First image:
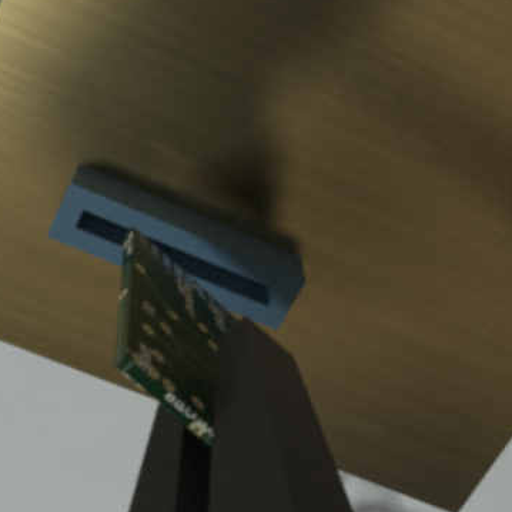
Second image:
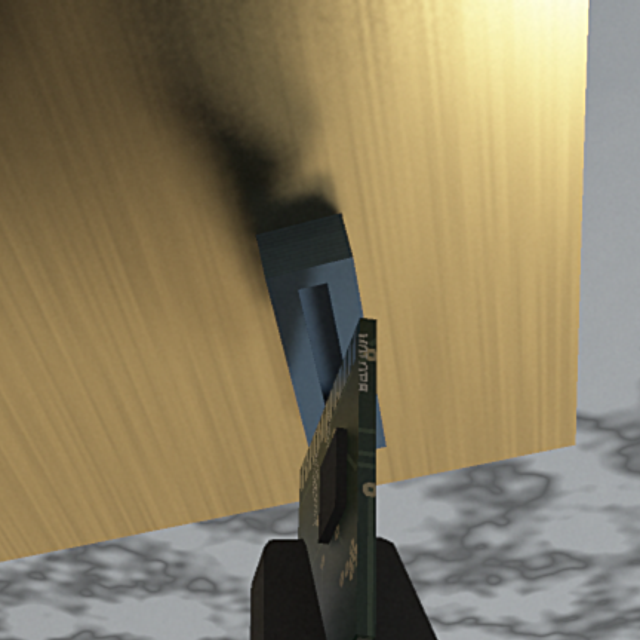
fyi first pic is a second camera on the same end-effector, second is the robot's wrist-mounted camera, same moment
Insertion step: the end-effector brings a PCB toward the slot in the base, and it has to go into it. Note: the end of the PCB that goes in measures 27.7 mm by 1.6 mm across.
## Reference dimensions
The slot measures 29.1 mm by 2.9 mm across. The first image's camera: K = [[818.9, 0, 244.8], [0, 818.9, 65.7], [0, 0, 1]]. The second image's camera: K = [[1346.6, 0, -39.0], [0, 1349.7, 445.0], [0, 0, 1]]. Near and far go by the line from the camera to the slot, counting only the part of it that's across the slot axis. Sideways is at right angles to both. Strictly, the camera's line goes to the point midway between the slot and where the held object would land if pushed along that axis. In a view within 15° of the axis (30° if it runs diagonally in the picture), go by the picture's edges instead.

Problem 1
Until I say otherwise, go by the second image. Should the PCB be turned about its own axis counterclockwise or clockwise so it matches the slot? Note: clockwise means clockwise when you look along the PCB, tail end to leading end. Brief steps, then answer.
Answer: Across its leading end, its midline runs from (327, 398) to (343, 400)
Matched to the slot, that would run from (327, 399) to (343, 398)
So it's rolled about 19° clockwise
Final answer: Counterclockwise
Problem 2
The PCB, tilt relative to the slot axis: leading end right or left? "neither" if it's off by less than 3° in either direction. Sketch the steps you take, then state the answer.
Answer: Leading end at (335, 399)
20 mm back along its center line: (331, 570)
If it were straight, that would be at (374, 566)
The difference has a component of 42.7 px left
At about 10.83 px/mm, that's 42.7 / 10.83 = 3.9 mm
Its tail end leans asin(3.9 / 20) = 11° that way, so its leading end points right
Final answer: Right
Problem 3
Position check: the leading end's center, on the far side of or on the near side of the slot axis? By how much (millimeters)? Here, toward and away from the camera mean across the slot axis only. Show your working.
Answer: The second image: leading end at (335, 399), slot at (330, 369)
The first image: leading end at (207, 299), slot at (177, 259)
Let g be the gap along the axis, d the offset away from the second image's camera, and s the offset to the right in the second image
s ≈ -0.2 mm
In the second image it looks 3.0 mm out along the axis: 0.81 g + 0.59 d = 3.0
In the first image it looks 4.3 mm across the axis (right is positive): -0.95 d - 0.32 s = 4.3
Solving: g = 7.0 mm, d = -4.5 mm
Final answer: Near side, 4.5 mm
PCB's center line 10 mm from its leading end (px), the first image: (213, 335)
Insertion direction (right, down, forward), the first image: [-0.02, -0.31, 0.95]
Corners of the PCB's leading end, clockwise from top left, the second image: (359, 315), (376, 317), (314, 469), (300, 467)
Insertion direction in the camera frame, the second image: [-0.03, -0.82, 0.58]
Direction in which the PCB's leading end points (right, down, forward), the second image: [0.16, -0.84, 0.52]
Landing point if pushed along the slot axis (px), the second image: (323, 346)
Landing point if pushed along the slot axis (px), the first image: (208, 270)
